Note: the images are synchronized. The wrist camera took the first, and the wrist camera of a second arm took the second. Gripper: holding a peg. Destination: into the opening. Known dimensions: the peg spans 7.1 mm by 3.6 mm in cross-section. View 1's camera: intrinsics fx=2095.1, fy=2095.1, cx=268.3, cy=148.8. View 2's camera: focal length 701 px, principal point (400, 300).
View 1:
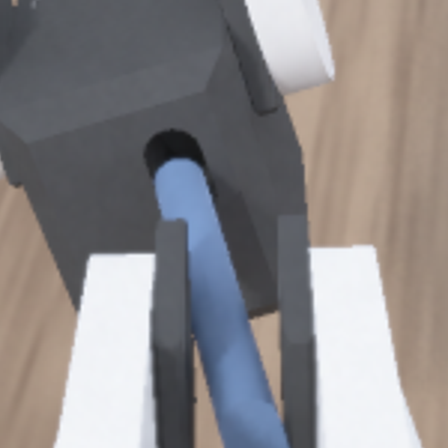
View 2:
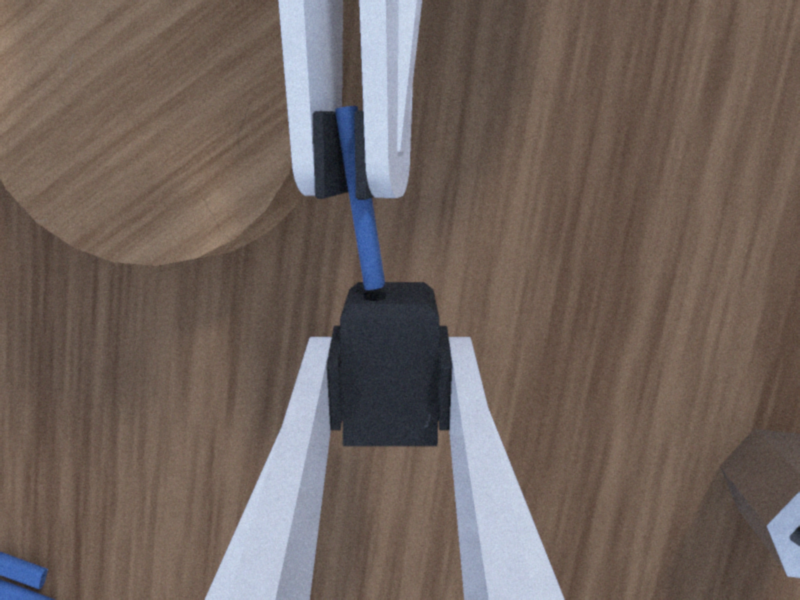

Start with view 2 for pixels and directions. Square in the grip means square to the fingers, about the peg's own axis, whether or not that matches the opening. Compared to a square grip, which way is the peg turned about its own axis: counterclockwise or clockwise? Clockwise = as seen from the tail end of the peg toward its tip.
counterclockwise
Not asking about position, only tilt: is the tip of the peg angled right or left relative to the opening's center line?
right
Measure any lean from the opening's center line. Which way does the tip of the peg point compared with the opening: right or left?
Right
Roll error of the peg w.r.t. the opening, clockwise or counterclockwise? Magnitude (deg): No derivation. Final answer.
3.5° clockwise
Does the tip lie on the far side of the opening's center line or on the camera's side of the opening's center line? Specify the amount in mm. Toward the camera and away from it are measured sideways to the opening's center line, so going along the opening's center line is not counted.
1.3 mm to the far side
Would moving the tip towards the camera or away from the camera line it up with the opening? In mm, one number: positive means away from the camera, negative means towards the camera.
-1.3
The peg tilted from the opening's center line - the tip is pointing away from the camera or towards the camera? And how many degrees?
0.7° towards
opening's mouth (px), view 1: (180, 175)
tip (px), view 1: (185, 202)
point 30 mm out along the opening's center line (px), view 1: (172, 411)
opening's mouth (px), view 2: (374, 296)
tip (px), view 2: (374, 285)
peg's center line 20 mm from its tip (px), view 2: (357, 178)
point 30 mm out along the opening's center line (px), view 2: (373, 130)
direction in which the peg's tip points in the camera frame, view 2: [0.15, 0.96, 0.23]
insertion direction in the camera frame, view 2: [0.00, 0.97, 0.24]
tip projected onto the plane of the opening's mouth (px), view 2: (374, 294)
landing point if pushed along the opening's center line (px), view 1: (186, 191)
